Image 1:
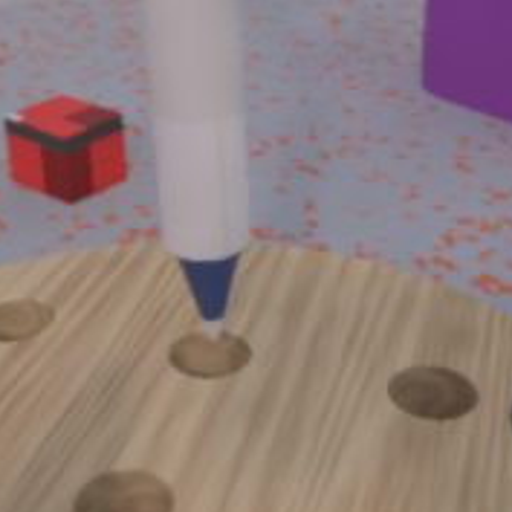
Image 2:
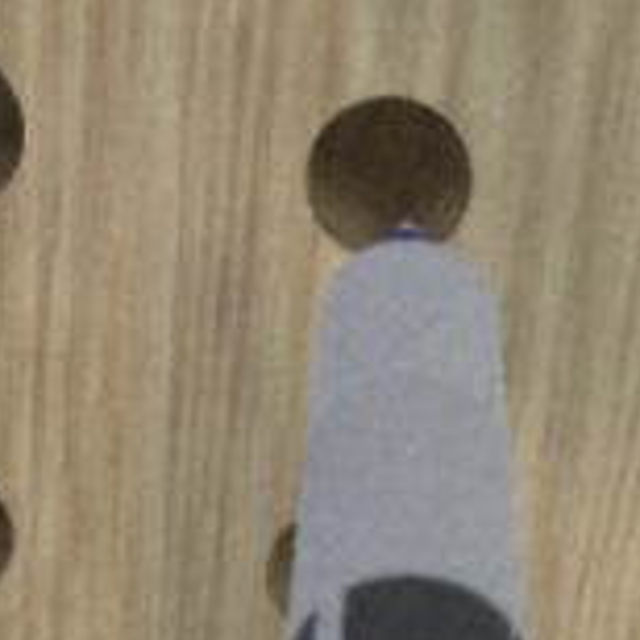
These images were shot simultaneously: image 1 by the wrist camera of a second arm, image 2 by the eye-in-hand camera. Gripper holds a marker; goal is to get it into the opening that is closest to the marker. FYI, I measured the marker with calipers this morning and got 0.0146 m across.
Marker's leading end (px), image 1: [214, 337]
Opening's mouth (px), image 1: [209, 353]
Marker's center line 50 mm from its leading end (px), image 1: [196, 78]
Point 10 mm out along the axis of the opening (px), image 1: [207, 306]
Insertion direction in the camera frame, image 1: [0.04, 0.91, 0.42]
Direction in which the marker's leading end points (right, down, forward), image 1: [0.06, 0.88, 0.47]
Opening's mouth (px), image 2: [389, 180]
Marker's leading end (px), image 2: [407, 229]
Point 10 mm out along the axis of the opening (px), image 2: [389, 214]
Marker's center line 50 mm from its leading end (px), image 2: [407, 500]
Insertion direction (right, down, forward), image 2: [-0.01, -0.52, 0.85]
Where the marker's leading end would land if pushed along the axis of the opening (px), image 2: [406, 211]
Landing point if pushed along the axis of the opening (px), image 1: [215, 363]
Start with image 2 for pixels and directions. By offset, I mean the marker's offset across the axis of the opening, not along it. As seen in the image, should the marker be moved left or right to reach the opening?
Left
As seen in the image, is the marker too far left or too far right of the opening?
Too far right
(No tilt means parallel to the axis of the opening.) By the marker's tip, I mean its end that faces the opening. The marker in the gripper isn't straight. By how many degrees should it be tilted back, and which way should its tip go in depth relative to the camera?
3°, tip away from the camera
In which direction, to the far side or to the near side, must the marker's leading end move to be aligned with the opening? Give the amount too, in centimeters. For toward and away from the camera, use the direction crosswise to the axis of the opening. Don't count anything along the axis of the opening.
Near side, 0.28 cm
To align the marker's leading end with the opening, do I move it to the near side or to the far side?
Near side
